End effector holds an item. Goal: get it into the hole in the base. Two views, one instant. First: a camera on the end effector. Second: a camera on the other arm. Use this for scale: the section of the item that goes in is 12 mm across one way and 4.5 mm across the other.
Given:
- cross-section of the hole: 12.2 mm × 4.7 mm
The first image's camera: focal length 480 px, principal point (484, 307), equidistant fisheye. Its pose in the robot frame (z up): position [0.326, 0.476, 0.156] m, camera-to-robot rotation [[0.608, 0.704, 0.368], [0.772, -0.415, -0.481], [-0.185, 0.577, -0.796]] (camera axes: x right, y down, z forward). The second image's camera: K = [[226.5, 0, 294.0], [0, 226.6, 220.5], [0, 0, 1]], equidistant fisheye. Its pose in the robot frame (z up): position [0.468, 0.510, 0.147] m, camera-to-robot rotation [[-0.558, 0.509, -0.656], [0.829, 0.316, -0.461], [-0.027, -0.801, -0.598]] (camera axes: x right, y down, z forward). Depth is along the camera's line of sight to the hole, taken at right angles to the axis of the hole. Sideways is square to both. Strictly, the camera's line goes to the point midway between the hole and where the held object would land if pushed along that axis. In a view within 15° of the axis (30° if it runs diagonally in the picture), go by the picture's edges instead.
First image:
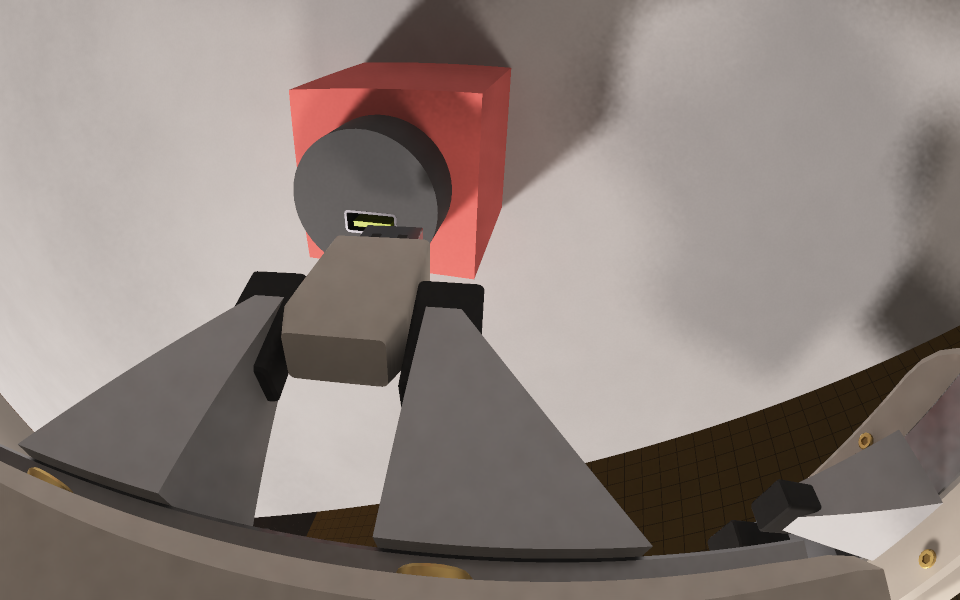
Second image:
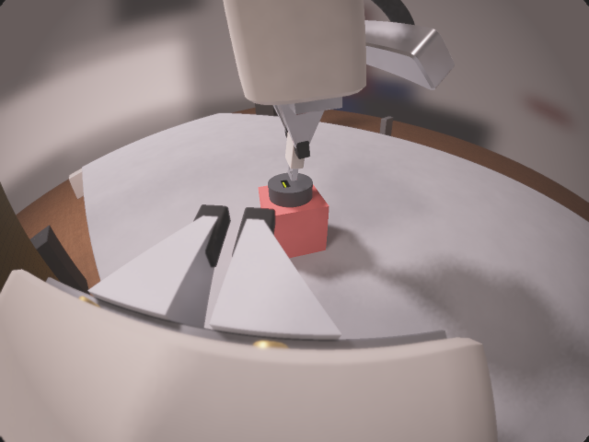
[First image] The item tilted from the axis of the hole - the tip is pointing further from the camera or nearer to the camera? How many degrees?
10.1° further

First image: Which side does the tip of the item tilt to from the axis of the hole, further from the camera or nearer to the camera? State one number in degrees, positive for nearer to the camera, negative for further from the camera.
-10.1
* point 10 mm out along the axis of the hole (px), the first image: (353, 243)
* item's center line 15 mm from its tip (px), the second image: (294, 159)
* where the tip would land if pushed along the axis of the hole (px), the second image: (292, 188)
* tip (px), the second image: (292, 176)
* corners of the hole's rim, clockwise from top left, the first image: (346, 212), (393, 216), (394, 234), (348, 229)
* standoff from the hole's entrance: 10.6 mm
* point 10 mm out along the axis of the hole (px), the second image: (284, 172)
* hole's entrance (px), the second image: (285, 183)

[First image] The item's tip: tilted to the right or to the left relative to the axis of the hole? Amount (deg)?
3.4° left
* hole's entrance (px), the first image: (370, 223)
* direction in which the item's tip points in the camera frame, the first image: [0.03, -0.51, 0.86]

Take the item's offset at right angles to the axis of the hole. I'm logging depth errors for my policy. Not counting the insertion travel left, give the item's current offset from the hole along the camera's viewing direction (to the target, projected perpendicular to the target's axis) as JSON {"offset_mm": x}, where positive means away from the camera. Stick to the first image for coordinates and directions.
{"offset_mm": -8.9}
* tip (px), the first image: (395, 235)
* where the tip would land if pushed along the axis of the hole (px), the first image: (410, 214)

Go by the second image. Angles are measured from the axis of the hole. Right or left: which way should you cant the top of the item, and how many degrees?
Left, 7.7 degrees
